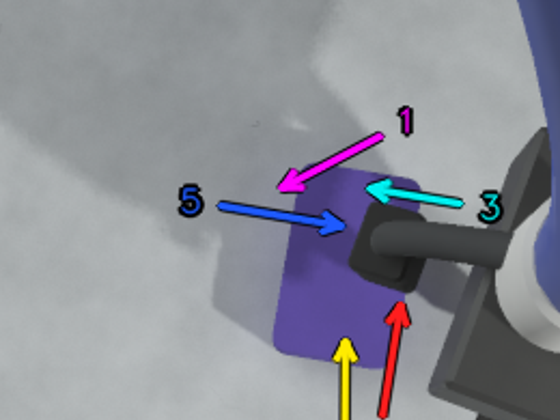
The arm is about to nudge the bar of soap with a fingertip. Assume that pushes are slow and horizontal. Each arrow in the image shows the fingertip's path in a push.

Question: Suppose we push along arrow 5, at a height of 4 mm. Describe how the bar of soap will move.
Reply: It slides, and turns clockwise by about 30° (seen from above).
